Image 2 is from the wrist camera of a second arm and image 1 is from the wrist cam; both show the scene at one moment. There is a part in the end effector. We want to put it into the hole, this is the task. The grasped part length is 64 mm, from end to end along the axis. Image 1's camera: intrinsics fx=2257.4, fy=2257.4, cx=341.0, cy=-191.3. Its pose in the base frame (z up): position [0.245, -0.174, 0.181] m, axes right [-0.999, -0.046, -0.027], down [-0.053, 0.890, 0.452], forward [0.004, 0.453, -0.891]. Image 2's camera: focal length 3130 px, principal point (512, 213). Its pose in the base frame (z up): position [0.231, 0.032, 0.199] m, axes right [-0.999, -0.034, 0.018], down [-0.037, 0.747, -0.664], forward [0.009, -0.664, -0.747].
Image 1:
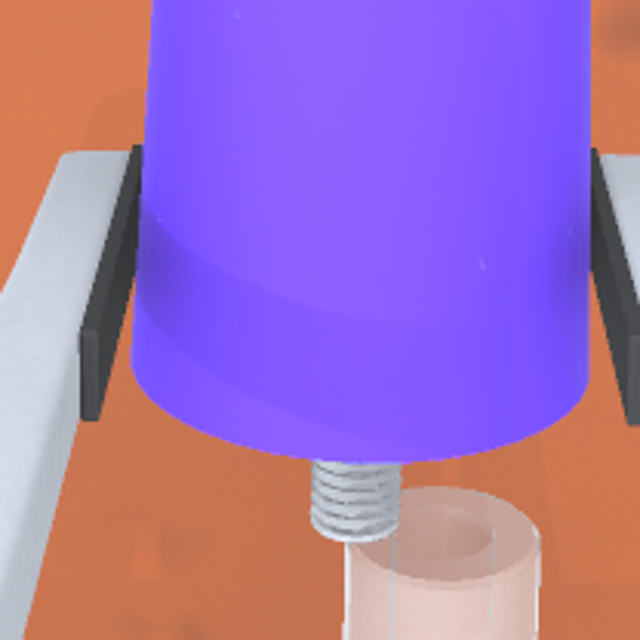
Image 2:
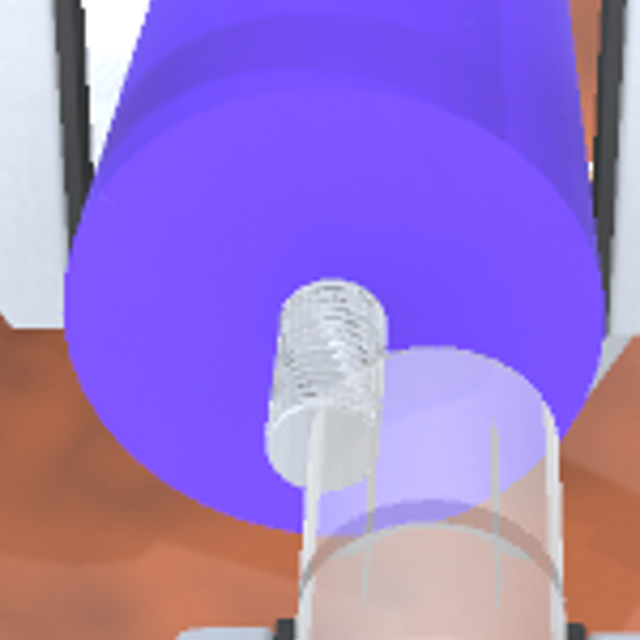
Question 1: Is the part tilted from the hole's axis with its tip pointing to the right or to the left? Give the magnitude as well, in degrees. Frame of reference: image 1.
0.8° left
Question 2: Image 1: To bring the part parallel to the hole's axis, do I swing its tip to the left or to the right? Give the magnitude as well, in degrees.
0.8° right
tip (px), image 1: (354, 522)
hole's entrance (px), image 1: (443, 531)
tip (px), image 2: (322, 449)
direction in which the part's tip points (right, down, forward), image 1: [-0.03, 0.98, 0.19]
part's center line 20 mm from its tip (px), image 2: (341, 239)
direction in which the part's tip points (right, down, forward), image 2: [0.00, 0.53, -0.85]
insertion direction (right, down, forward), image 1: [-0.01, 0.98, 0.20]
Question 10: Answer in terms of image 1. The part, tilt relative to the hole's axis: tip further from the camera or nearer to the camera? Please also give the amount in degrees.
0.9° nearer
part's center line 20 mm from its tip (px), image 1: (364, 233)
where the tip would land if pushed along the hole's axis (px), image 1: (354, 525)
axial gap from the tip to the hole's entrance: 0.2 mm
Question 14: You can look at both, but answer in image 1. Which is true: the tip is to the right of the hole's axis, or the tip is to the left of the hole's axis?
left
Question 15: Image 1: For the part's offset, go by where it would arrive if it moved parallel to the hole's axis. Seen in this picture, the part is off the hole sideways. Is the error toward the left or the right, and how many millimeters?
Toward the left, 5.8 mm
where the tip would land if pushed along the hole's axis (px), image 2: (321, 451)
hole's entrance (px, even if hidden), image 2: (434, 443)
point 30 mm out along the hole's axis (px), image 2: (439, 136)
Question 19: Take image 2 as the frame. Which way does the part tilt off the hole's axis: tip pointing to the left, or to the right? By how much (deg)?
0.9° left
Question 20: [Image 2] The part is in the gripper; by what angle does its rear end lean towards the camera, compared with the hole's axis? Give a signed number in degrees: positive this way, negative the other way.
-0.9
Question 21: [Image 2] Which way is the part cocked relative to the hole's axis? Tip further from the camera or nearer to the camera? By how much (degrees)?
0.9° nearer
